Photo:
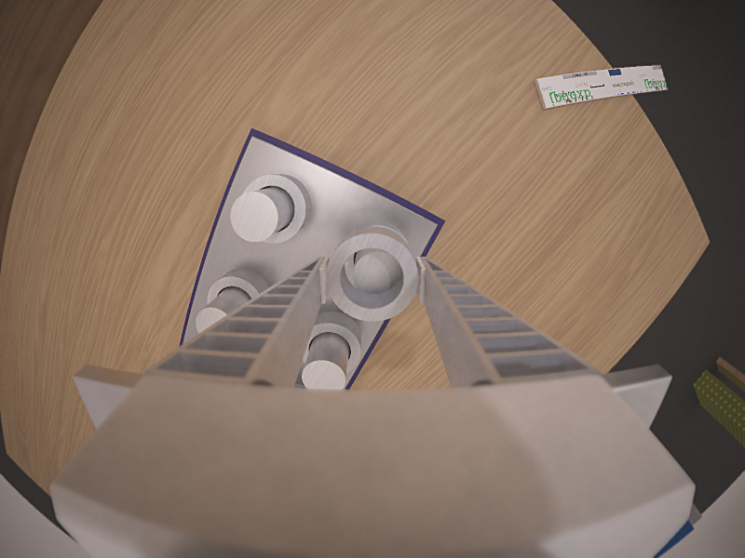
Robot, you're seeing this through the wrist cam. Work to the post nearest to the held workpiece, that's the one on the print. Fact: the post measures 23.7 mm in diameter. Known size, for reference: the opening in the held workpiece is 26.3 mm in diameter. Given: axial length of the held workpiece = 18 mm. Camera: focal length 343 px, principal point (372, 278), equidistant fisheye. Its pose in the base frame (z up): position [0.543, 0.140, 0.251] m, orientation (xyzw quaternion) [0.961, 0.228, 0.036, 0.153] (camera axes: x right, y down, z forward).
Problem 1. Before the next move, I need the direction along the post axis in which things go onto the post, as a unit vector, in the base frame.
[0.00, 0.00, -1.00]

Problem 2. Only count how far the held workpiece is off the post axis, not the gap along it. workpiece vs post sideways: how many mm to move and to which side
2.1 mm, right

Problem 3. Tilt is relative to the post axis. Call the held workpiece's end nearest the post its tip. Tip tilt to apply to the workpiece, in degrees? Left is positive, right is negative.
+2°

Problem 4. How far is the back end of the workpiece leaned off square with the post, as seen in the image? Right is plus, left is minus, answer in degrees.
-2°

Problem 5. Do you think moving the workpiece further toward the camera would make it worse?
Yes

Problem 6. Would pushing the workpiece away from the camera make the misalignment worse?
No

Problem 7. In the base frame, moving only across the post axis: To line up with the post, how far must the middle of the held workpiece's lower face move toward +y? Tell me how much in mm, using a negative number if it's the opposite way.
-3.2

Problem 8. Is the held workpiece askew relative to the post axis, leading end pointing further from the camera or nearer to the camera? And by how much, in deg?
0°
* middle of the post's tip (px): (378, 276)
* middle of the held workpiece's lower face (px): (373, 267)
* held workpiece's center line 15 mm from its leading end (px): (372, 277)
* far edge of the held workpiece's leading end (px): (374, 305)
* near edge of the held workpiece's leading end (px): (372, 226)
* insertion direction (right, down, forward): [0.00, -0.31, 0.95]
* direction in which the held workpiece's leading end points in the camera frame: [0.04, -0.31, 0.95]
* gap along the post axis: 0.9 mm
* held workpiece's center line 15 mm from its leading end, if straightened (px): (373, 277)
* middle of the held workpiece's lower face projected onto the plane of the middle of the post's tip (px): (373, 266)
